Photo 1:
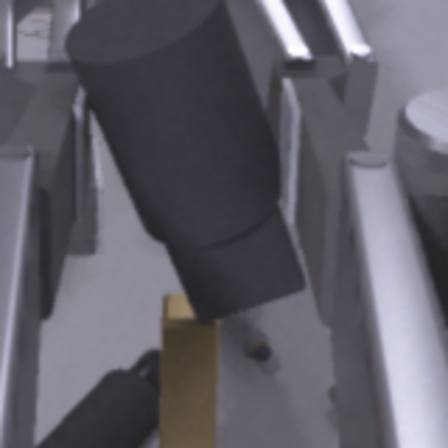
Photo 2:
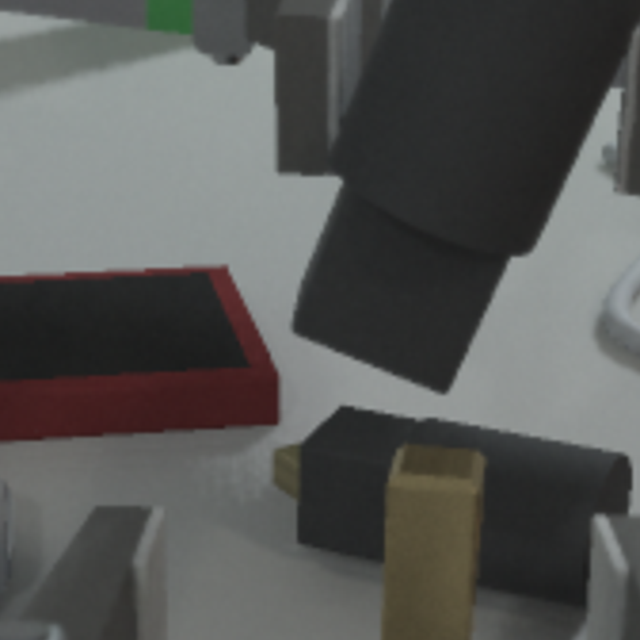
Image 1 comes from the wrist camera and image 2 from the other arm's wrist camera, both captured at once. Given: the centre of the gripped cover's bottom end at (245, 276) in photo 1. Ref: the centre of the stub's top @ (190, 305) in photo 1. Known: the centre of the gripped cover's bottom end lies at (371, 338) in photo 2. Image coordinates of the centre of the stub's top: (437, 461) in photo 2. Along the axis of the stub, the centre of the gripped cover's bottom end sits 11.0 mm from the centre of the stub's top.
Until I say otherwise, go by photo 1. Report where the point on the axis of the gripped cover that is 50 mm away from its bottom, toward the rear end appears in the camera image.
(143, 19)
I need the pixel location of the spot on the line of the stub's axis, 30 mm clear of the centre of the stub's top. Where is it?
(194, 154)
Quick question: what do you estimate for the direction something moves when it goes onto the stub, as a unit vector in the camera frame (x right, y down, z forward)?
[0.00, 0.91, 0.41]
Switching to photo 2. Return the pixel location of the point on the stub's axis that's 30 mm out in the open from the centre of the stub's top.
(452, 200)
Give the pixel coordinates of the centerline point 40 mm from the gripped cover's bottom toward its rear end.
(518, 2)
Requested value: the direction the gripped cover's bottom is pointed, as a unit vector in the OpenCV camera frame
[-0.37, 0.82, 0.43]
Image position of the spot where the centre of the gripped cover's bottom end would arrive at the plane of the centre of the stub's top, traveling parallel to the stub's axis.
(368, 427)
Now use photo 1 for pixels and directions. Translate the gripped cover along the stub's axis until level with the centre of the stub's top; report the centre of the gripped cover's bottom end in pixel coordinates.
(242, 331)
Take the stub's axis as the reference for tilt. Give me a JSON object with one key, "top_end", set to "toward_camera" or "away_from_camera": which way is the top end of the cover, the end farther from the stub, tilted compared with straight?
{"top_end": "toward_camera"}
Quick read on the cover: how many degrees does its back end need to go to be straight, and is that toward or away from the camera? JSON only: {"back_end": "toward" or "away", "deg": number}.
{"back_end": "away", "deg": 6}
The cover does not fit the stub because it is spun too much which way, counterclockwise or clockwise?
counterclockwise
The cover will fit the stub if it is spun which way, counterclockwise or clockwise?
clockwise
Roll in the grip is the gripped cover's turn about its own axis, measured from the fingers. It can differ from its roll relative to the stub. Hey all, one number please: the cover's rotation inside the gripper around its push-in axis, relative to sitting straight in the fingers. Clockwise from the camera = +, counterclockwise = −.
-6°
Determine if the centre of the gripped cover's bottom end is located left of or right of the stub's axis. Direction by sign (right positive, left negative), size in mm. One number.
9.2
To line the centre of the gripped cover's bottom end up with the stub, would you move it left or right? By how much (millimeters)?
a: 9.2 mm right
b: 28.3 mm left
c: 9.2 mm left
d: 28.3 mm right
c
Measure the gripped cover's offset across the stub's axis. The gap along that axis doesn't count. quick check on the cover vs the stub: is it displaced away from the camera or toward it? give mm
toward the camera, 7.3 mm
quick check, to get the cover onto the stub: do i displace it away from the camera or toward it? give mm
away from the camera, 7.3 mm
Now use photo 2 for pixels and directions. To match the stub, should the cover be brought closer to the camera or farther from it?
Closer
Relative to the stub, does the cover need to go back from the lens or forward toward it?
Forward toward the lens, 8.5 mm.
